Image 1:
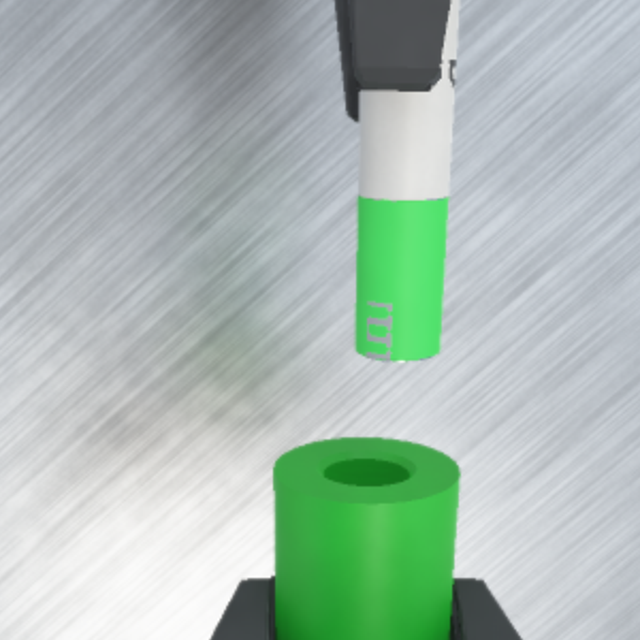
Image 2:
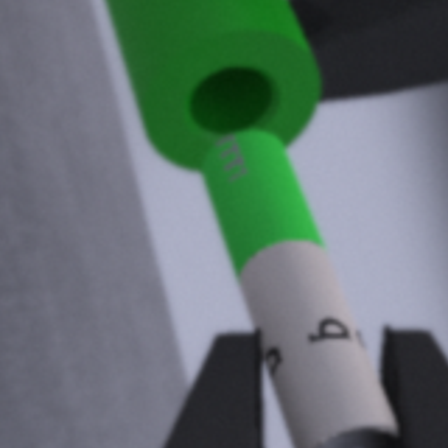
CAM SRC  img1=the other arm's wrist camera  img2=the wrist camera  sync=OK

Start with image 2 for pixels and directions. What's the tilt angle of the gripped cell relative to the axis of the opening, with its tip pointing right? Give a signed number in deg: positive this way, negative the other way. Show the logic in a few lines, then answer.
Tip at (243, 162)
30 mm back along its center line: (313, 351)
If it were straight, that would be at (313, 351)
The difference has a component of 0.0 px left
At about 9.51 px/mm, that's 0.0 / 9.51 = 0.0 mm
Its rear end leans asin(0.0 / 30) = 0° that way
So: 0
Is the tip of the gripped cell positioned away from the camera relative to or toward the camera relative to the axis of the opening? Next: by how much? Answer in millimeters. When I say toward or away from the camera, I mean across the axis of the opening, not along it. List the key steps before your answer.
Image 2: tip at (243, 162), opening at (232, 105)
Image 1: tip at (397, 352), opening at (366, 467)
Let g be the gap along the axis, d the offset away from image 2's camera, and s the offset to the right in image 2
s ≈ -1.2 mm
In image 2 it looks 6.8 mm out along the axis: 0.67 g + 0.74 d = 6.8
In image 1 it looks 14.4 mm out along the axis: 0.93 g - 0.11 d - 0.34 s = 14.4
Solving: g = 14.6 mm, d = -4.0 mm
So: Toward, 4.0 mm
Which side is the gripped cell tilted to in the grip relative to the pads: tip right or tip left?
Left
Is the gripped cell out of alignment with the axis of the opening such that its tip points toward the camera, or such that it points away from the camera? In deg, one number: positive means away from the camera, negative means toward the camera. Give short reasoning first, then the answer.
Tip at (243, 162)
30 mm back along its center line: (313, 351)
If it were straight, that would be at (313, 351)
The difference has a component of 0.2 px away from the camera
At about 5.66 px/mm, that's 0.2 / 5.66 = 0.0 mm
Its rear end leans asin(0.0 / 30) = 0° that way
So: 0
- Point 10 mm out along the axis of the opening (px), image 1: (368, 391)
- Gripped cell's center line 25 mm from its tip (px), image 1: (405, 135)
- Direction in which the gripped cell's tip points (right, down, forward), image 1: [0.00, 0.91, 0.41]
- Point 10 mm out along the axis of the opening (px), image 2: (251, 156)
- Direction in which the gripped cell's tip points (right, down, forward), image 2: [-0.24, -0.73, 0.64]
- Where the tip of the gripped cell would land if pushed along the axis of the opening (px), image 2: (215, 86)
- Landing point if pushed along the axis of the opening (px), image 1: (392, 461)
